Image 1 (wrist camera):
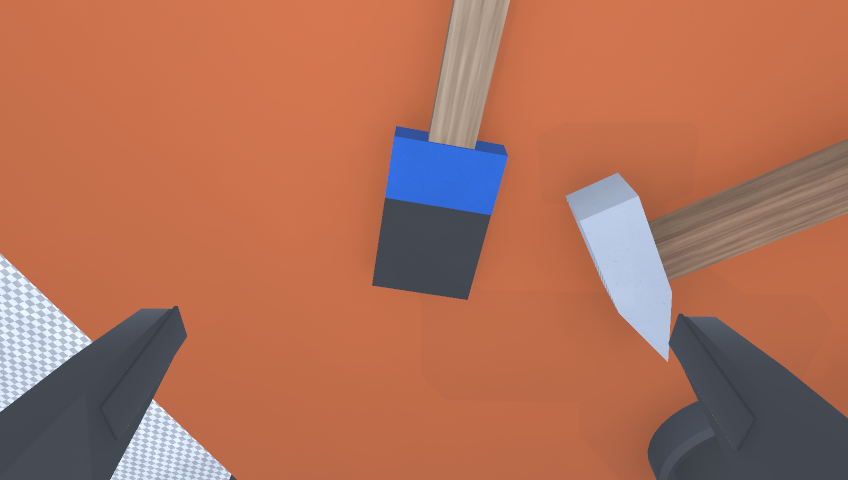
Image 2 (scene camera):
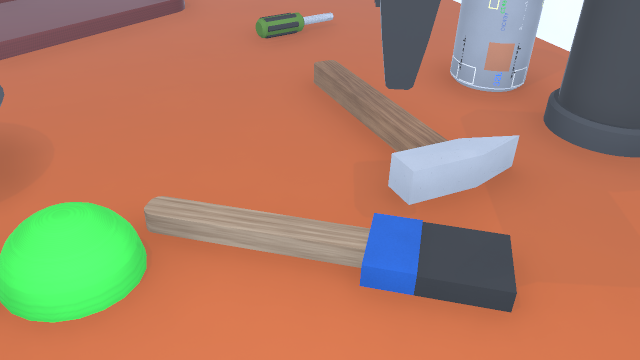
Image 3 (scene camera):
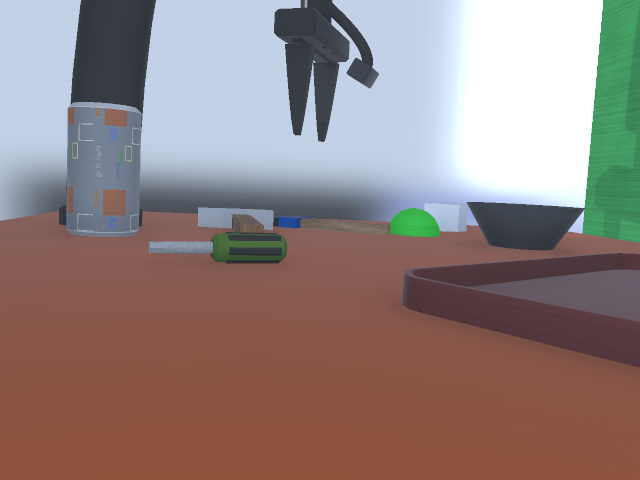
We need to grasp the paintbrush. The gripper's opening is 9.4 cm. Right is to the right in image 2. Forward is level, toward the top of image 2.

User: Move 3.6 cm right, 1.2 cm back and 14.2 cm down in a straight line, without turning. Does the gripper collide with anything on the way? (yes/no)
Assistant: yes
